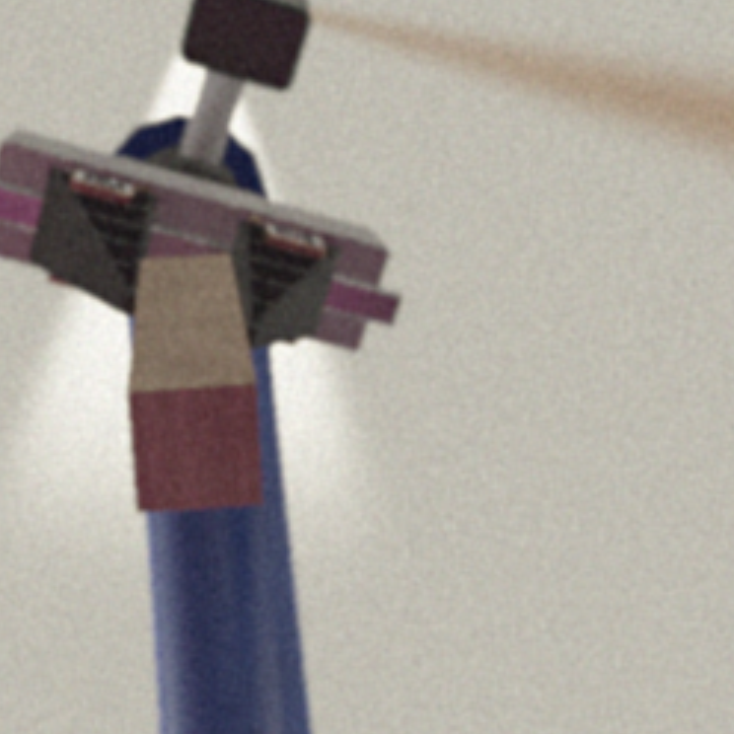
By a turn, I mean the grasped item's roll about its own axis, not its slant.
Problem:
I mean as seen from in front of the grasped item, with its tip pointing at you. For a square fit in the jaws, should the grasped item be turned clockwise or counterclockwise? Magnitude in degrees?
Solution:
18.9 degrees clockwise
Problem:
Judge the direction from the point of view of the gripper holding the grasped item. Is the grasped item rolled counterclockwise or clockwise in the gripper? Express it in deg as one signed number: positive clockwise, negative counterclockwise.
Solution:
18.9
